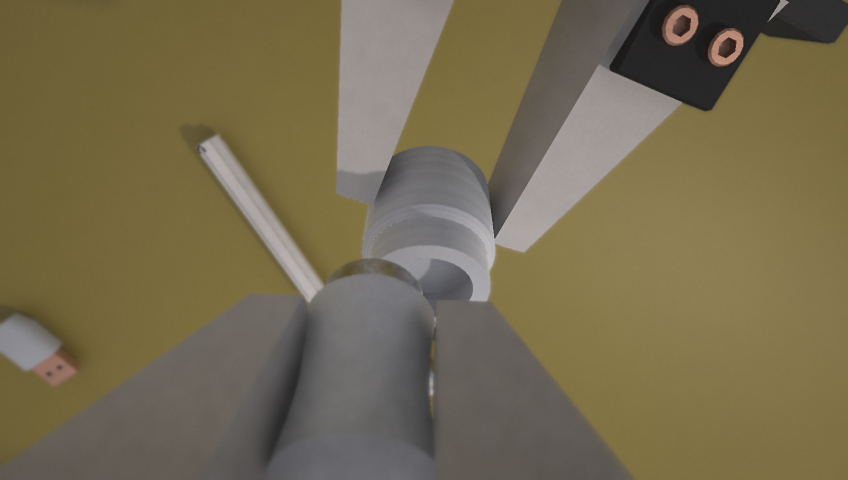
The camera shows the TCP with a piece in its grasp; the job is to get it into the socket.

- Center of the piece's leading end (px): [373, 295]
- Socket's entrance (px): [427, 289]
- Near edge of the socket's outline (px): [431, 258]
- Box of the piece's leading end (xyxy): [326, 258, 420, 327]
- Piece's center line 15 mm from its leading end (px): [365, 379]
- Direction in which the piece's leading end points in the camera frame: [-0.01, -0.59, 0.80]

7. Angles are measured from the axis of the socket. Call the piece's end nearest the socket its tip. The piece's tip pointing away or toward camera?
away

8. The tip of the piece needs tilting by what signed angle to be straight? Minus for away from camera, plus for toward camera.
+7°

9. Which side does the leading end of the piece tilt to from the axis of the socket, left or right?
Left

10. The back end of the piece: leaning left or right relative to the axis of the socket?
Right

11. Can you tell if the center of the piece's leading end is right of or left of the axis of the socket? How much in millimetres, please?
Left, 8.4 mm

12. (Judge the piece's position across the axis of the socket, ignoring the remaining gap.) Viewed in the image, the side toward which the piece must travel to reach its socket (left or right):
Right

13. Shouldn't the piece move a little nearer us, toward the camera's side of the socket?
No
